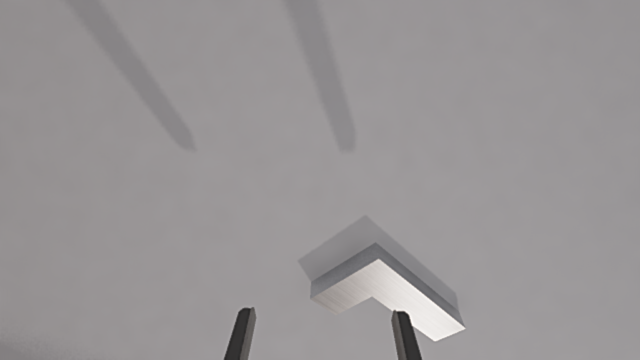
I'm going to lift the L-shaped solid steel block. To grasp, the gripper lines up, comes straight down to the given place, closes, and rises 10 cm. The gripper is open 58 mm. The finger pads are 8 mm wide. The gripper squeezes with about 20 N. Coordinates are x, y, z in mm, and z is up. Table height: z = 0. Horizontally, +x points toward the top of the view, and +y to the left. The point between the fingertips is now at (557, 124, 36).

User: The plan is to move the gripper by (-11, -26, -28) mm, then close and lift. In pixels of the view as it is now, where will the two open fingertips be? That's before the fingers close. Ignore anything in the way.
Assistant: (317, 274) and (429, 276)

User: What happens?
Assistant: It slips out as the fingers close.
